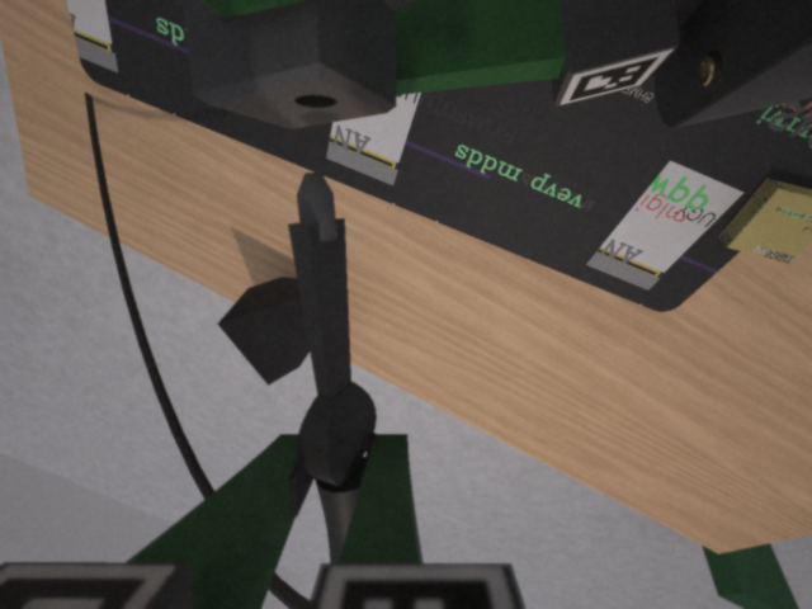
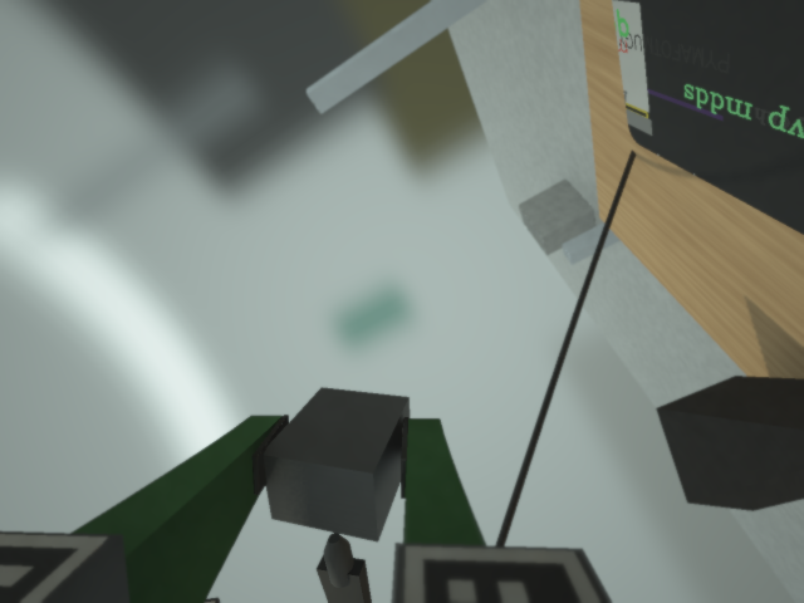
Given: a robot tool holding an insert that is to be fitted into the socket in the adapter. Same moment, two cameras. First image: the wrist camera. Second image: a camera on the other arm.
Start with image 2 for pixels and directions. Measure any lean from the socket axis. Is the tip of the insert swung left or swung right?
It's swung left.
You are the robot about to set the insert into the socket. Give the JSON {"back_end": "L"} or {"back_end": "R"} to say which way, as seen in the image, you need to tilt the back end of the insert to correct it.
{"back_end": "L"}
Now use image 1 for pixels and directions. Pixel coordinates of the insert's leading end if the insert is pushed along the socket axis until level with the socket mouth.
(308, 100)
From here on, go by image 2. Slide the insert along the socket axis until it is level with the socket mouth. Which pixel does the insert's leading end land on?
(329, 498)
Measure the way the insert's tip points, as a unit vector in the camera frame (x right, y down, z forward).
[-0.14, -0.94, -0.30]
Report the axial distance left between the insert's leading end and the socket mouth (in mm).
11 mm
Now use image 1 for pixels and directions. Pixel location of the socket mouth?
(316, 101)
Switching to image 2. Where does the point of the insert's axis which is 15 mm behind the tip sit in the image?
(346, 588)
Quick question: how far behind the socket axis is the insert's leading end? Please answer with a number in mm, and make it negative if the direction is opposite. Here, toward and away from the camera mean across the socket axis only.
1
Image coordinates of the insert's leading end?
(333, 538)
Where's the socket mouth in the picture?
(331, 501)
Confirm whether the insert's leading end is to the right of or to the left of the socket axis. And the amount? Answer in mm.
0 mm
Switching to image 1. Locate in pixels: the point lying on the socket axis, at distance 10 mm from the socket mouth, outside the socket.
(320, 168)
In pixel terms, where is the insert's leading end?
(313, 172)
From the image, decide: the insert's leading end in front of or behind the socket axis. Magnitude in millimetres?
0 mm
